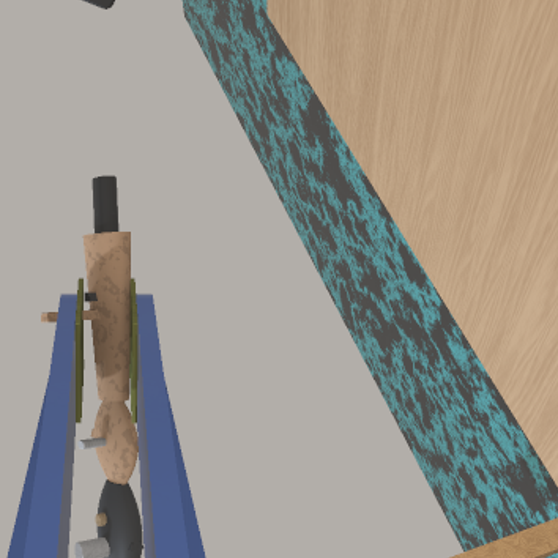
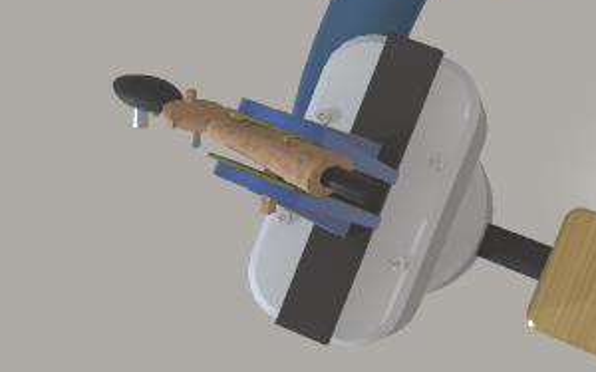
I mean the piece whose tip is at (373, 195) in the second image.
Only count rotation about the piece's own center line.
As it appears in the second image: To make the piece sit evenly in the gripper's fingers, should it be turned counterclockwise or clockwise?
Clockwise
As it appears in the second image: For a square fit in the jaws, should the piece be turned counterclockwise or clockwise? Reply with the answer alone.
Clockwise
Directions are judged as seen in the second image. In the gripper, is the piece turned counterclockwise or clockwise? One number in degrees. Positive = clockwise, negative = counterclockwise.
-27.7
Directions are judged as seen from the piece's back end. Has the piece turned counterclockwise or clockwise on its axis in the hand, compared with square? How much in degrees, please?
27.7° clockwise
